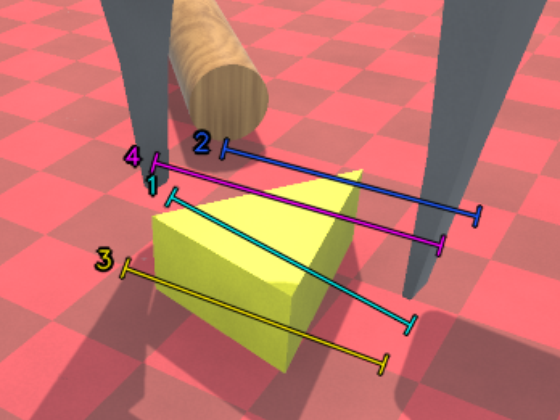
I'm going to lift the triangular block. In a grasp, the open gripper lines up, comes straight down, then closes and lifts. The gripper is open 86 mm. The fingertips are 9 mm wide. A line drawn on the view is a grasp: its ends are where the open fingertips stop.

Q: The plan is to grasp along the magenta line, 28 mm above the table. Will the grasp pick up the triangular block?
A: No.
